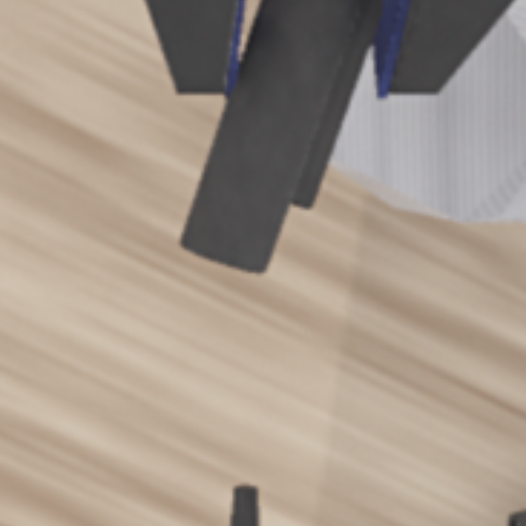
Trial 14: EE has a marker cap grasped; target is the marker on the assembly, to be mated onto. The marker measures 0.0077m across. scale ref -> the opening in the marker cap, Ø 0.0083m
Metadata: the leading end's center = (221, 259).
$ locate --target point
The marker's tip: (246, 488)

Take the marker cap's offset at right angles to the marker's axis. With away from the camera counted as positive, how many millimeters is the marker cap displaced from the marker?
35 mm

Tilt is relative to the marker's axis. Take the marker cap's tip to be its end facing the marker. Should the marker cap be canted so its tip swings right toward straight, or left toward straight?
Right

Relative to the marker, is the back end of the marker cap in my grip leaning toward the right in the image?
Yes
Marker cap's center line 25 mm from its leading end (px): (298, 35)
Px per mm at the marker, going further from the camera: 3.0
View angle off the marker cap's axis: 83°
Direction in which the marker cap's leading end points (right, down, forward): [-0.30, 0.91, 0.28]
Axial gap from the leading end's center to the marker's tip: 16 mm
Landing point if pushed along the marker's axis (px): (217, 399)
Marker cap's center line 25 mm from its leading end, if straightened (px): (228, 24)
